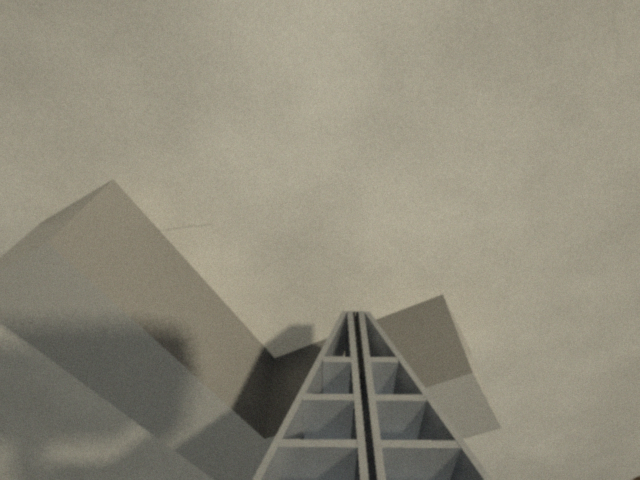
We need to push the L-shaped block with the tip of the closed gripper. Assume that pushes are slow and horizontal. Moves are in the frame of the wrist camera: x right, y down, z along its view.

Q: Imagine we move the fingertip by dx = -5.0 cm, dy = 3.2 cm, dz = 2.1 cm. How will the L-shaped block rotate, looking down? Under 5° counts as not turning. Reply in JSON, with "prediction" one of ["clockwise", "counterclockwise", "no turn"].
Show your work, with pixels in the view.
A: The push goes from (354, 331) to (201, 409).
In the view, it goes mostly left.
The center of mass is at (258, 372). Projected to the push's height, it's at (257, 381).
The push's line passes through the center of mass.
Pushing left, through the center of mass, slides it with almost no turn.
Answer: {"prediction": "no turn"}
